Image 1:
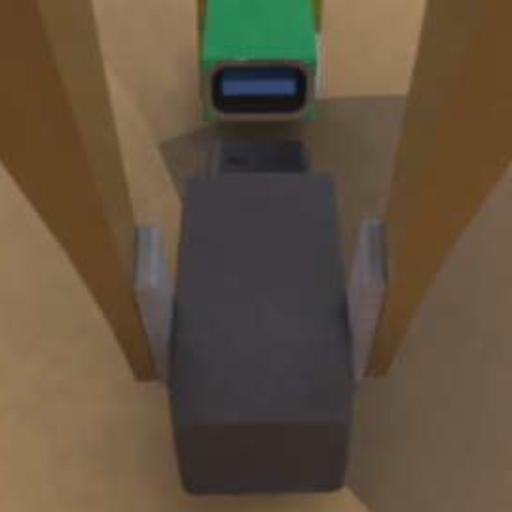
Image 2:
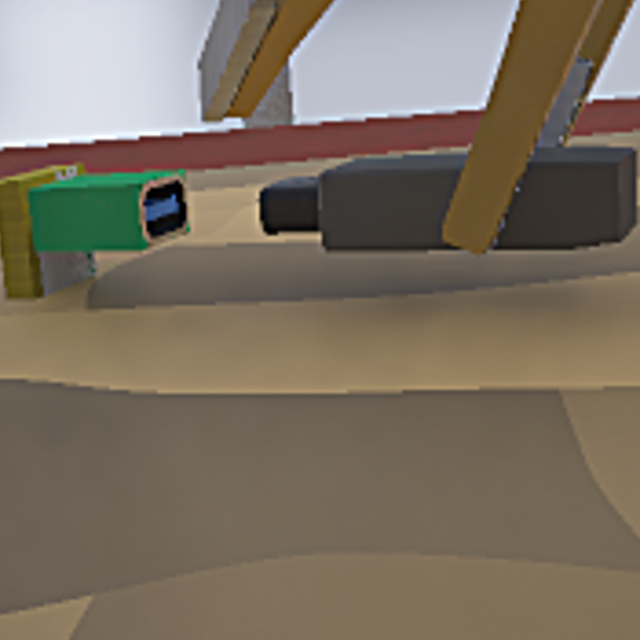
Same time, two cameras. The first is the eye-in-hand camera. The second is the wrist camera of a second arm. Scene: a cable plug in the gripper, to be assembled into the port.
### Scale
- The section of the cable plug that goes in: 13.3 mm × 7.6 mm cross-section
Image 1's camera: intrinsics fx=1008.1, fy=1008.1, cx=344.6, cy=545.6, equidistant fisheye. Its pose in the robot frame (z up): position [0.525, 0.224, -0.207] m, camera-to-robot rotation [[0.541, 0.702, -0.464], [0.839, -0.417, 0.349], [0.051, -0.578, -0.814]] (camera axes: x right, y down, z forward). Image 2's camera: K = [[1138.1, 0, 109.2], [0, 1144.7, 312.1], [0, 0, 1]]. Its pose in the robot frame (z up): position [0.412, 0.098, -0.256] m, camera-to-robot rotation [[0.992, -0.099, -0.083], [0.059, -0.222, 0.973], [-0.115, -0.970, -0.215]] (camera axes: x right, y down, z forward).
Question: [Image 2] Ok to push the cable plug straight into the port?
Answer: Yes. It's lined up and straight, so guide it straight in.

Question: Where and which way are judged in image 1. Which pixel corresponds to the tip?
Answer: (259, 163)

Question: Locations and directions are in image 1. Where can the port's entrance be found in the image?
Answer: (259, 90)

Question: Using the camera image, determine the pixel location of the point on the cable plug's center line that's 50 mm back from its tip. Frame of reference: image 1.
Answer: (262, 447)

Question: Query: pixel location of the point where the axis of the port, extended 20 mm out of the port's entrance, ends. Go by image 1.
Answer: (259, 161)

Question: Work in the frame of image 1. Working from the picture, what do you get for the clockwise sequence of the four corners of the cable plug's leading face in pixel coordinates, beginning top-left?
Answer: (207, 140), (310, 139), (308, 186), (209, 187)

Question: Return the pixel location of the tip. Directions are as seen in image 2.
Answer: (276, 205)

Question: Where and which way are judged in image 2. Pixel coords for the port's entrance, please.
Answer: (165, 209)

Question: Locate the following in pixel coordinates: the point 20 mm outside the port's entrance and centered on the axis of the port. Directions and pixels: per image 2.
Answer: (273, 205)

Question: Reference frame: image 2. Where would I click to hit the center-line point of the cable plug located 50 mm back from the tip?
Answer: (616, 194)

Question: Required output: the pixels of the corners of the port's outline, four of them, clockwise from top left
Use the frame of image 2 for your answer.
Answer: (141, 191), (182, 178), (187, 225), (147, 241)

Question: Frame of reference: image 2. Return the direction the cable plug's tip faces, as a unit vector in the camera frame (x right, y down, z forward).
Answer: [-0.84, -0.02, 0.54]

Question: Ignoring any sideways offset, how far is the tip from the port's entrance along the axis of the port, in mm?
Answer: 20.5 mm

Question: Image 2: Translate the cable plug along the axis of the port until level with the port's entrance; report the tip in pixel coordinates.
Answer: (165, 209)

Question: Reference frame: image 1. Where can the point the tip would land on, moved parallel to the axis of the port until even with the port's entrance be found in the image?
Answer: (259, 90)
